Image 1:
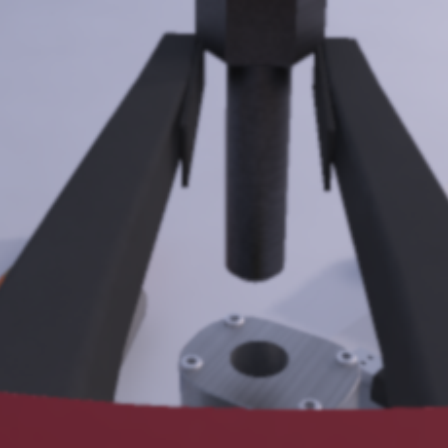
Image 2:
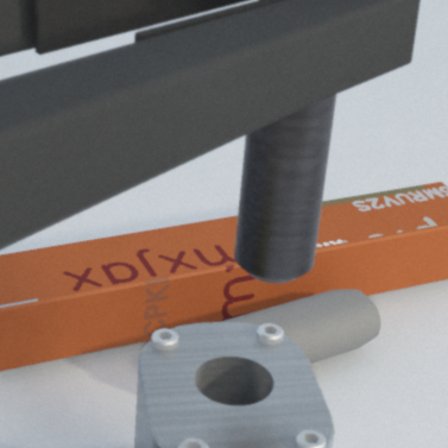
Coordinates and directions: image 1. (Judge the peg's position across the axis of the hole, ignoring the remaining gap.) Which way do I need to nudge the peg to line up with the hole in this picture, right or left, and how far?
Right, 1.5 mm
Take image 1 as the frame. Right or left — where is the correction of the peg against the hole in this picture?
Right
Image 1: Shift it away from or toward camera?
Toward
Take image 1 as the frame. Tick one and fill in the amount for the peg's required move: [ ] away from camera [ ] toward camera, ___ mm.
Toward camera, 7.4 mm
